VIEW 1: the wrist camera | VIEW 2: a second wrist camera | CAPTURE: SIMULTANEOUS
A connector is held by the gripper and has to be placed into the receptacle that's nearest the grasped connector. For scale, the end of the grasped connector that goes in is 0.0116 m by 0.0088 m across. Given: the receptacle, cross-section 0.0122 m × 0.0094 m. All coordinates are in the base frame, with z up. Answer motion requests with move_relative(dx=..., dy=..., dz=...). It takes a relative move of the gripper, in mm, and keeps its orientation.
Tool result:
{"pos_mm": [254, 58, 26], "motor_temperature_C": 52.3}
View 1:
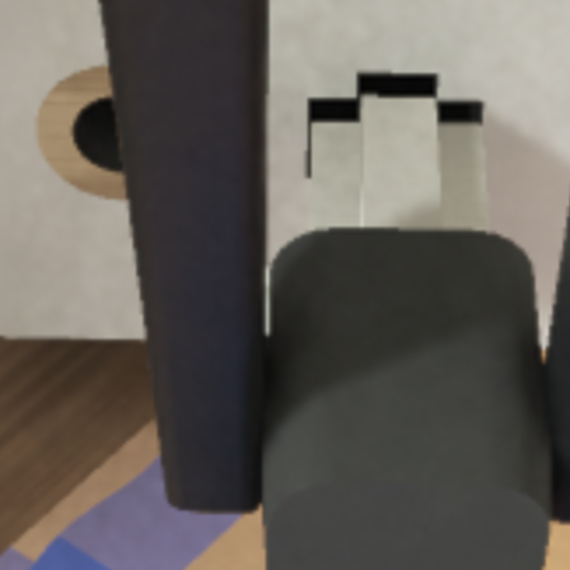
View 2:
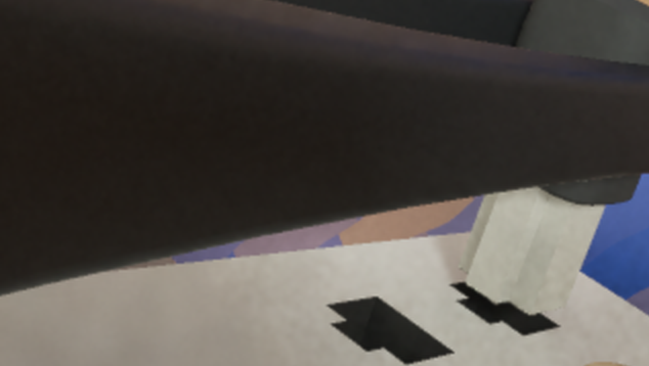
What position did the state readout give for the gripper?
[254, 58, 26]
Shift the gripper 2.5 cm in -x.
move_relative(dx=-25, dy=0, dz=0)
